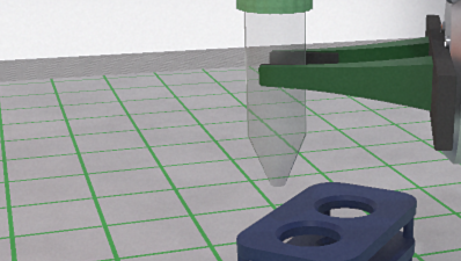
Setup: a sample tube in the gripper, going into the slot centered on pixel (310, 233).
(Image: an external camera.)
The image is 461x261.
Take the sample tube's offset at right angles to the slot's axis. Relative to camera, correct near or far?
Near
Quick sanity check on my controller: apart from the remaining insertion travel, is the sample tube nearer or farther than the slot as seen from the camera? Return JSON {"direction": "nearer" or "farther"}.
{"direction": "farther"}
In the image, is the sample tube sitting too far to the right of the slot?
No
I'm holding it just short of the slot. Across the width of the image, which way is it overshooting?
To the left.
